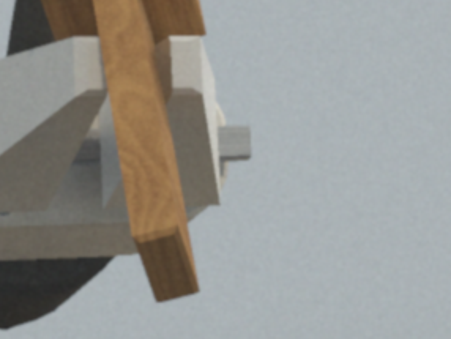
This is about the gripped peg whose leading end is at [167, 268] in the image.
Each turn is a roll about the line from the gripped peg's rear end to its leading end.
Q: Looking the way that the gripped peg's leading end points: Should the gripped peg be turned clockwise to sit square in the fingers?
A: No
